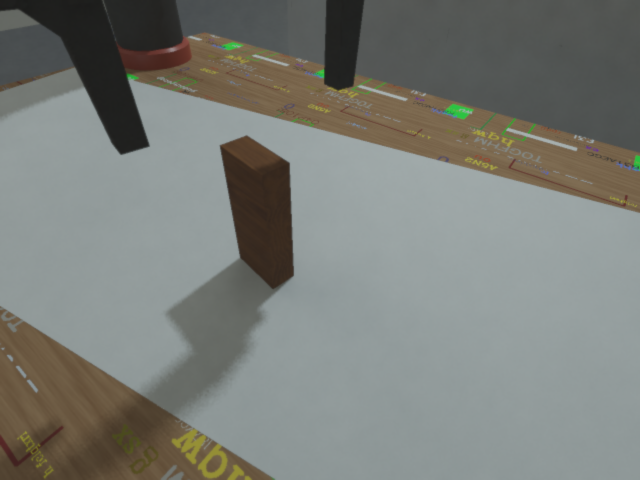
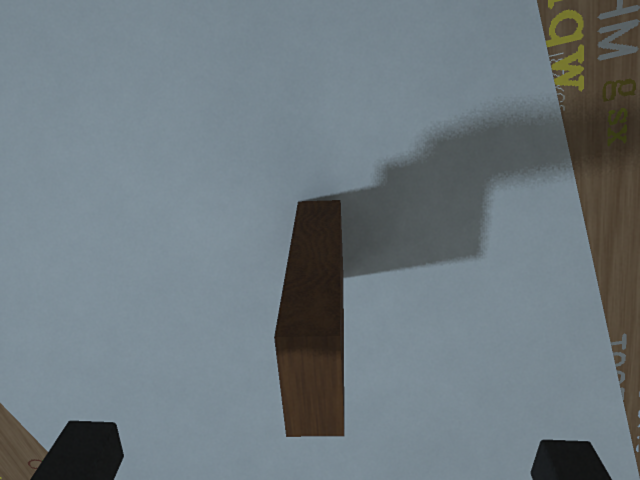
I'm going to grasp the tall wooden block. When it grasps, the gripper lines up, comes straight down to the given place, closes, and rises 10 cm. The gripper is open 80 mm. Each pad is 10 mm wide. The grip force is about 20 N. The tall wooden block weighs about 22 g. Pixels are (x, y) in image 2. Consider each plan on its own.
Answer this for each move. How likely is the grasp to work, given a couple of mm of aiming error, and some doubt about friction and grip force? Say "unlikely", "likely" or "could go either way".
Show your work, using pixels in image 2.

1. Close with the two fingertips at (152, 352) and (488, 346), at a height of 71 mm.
Way in: clear.
The fingers overlap it by 3 mm from their tips.
Width at the pads: 14 mm
Once gripped, the pads press on it head-on.
Weight: about 22 g
Center of mass: (317, 300), 10 mm horizontally from the middle of where it's gripped
The pads can hold that.
Answer: likely

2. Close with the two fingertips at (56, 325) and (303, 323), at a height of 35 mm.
Way in: a finger hits the tall wooden block at (327, 402).
Answer: unlikely
